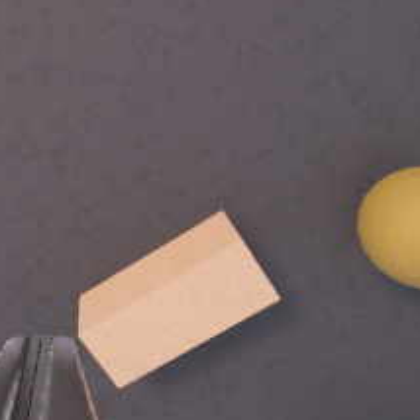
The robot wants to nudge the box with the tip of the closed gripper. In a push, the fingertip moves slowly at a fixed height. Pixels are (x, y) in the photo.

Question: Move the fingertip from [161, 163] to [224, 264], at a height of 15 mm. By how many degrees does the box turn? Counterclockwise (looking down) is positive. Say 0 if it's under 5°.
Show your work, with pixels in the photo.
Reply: In the photo, it goes mostly down.
The center of mass is at [171, 297]. Projected to the push's height, it's at [170, 292].
The push's line passes right of the center of mass.
Pushing down, right of the center of mass, turns it clockwise.
Answer: -26
